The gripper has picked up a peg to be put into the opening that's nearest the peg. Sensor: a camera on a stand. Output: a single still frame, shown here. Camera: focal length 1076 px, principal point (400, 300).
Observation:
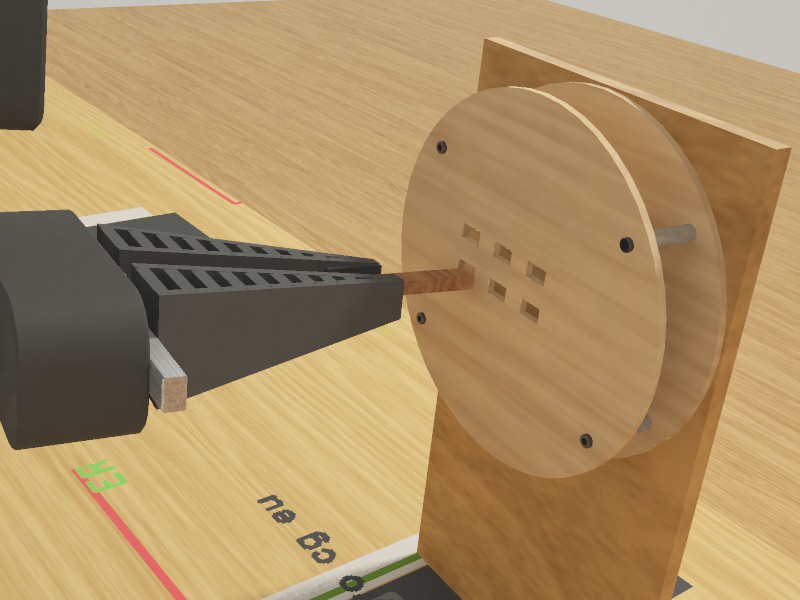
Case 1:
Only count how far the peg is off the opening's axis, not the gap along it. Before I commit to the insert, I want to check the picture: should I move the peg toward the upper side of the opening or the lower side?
Move it toward the upper side in the picture.
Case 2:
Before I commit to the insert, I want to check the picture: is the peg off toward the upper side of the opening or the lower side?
It's off toward the lower side in the picture.
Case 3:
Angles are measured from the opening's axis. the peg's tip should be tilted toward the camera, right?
no
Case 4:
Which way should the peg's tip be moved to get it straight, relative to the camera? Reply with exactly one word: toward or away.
away
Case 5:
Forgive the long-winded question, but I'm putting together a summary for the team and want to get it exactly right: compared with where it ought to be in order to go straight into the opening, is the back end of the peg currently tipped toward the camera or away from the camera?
Away
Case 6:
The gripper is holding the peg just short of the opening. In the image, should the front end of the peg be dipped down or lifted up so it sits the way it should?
up
